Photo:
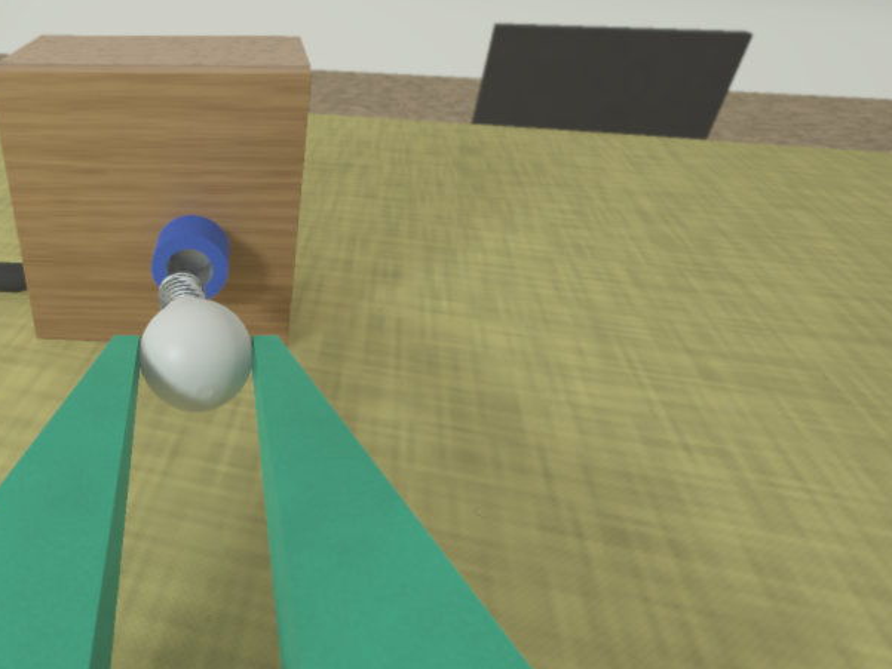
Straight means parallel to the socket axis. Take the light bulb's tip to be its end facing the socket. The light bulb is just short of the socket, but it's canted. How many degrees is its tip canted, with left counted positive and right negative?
+13°
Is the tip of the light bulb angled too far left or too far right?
Too far left
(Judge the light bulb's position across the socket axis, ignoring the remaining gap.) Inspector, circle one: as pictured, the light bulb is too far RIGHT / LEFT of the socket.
Left
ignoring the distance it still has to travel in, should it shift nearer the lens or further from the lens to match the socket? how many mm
further from the lens, 2 mm
